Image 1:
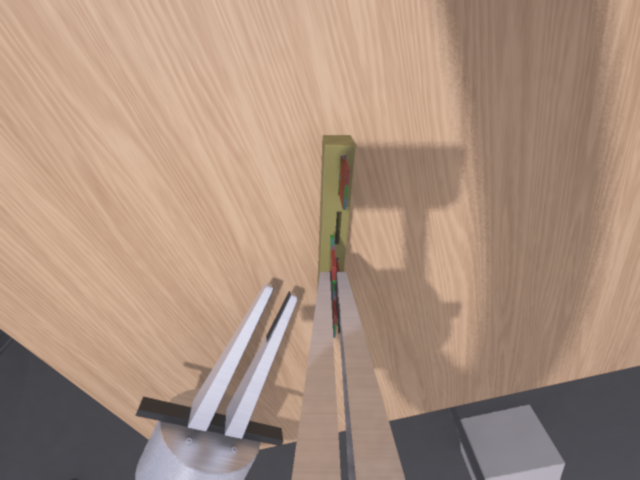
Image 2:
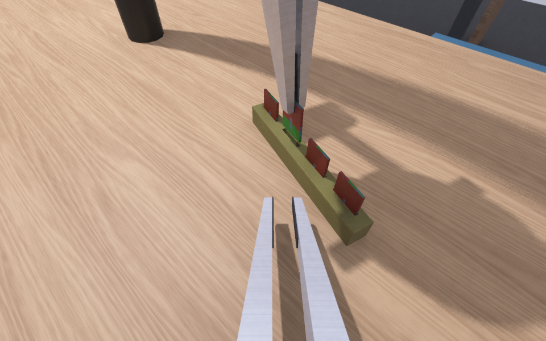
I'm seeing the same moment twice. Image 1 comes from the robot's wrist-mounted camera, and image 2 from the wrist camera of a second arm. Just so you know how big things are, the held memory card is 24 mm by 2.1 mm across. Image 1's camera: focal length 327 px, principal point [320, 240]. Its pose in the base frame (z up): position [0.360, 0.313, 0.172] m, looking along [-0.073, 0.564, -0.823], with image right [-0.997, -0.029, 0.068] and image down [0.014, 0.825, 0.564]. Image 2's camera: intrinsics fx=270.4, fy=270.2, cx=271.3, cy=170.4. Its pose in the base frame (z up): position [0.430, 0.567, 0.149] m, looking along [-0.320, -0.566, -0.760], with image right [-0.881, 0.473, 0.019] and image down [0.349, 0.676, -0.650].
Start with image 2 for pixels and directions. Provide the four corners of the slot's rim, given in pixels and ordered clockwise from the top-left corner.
[282, 129], [285, 128], [300, 146], [297, 147]
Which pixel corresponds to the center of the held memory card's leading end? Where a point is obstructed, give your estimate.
[291, 133]
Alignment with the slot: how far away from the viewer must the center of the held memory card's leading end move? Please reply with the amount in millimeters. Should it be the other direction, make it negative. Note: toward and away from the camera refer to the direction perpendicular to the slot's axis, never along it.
9
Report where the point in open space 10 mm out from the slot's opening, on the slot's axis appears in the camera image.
[292, 128]
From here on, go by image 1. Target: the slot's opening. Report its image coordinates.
[338, 228]
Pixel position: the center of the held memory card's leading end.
[331, 250]
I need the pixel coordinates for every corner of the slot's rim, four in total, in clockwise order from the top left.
[336, 211], [341, 211], [339, 244], [334, 244]
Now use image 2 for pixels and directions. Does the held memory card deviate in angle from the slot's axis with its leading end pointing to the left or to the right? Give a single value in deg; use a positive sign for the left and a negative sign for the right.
-3
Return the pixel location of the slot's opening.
[291, 137]
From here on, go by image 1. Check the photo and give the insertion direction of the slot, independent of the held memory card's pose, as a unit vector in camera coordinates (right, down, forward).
[-0.07, -0.56, 0.82]
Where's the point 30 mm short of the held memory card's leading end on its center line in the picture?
[333, 281]
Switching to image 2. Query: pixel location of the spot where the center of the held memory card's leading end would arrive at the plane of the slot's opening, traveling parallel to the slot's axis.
[290, 145]
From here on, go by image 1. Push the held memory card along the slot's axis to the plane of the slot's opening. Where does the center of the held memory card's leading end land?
[329, 238]
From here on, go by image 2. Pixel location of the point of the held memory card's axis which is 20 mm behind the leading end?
[292, 113]
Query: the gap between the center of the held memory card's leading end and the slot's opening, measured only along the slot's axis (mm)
13 mm
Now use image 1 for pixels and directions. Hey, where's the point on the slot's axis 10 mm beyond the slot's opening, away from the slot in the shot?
[339, 237]
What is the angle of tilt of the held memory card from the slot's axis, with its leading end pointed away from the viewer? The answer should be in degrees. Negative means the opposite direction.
1
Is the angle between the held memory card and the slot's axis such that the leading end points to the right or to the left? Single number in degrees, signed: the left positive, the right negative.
-3
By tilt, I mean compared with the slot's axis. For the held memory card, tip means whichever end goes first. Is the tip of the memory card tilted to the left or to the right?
The tip is tilted to the right.
